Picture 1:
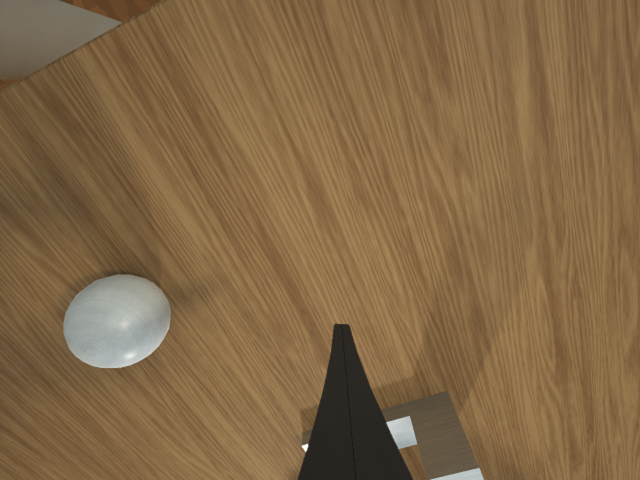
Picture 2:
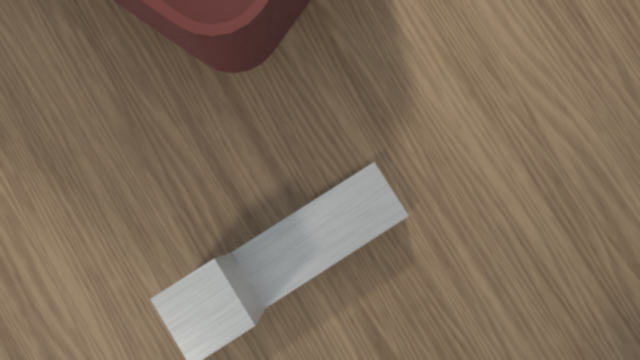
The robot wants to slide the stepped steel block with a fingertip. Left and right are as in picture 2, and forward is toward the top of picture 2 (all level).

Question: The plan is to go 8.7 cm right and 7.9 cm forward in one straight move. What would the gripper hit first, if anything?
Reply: Nothing
